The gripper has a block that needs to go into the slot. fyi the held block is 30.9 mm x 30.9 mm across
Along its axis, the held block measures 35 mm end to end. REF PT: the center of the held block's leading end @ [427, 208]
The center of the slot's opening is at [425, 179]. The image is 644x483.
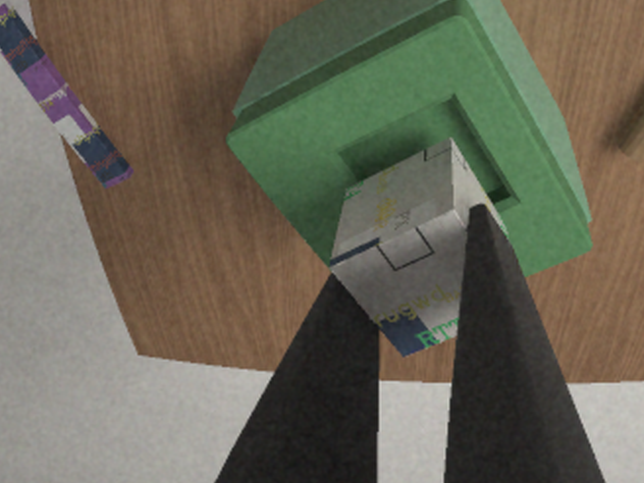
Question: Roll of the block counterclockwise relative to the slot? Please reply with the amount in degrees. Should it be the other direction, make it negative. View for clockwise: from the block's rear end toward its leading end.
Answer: 0.0

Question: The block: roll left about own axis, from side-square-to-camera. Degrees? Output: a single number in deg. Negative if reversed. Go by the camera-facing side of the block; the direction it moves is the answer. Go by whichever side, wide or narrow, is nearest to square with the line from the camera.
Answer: 30.8

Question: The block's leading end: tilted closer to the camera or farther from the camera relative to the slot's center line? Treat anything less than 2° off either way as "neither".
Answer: Farther

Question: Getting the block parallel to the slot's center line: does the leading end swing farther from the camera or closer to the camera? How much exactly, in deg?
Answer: Closer, 5.8°

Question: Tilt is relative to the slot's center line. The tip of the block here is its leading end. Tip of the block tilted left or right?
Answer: Left

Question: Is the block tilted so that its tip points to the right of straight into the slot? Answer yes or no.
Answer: no

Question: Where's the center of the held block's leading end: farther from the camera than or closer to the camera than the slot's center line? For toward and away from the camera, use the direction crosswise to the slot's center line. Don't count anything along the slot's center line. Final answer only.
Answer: Farther

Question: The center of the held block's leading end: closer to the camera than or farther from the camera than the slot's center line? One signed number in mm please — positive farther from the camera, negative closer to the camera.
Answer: 6.4

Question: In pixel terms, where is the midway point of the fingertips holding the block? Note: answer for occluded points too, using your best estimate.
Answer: [422, 252]

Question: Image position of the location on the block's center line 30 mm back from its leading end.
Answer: [426, 277]

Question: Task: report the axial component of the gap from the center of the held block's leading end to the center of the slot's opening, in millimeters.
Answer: 3.8 mm

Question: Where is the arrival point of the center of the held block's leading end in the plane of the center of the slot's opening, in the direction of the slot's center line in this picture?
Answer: [428, 199]

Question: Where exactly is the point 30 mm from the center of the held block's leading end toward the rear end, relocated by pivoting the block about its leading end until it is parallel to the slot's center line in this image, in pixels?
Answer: [422, 287]
